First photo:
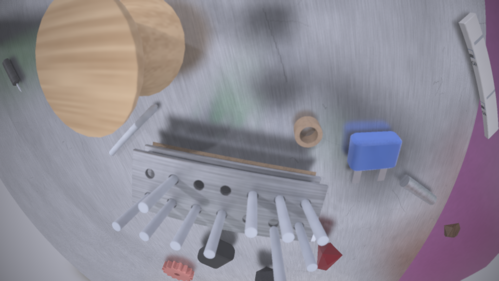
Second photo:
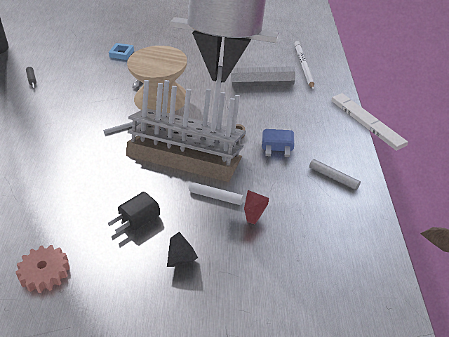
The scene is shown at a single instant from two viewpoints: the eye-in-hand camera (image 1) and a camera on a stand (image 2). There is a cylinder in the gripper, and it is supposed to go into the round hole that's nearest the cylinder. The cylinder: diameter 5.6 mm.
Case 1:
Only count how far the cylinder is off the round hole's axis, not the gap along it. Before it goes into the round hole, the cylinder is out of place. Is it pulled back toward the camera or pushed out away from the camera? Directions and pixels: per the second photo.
Pulled back

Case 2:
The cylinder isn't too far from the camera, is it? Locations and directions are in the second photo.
No, it isn't.
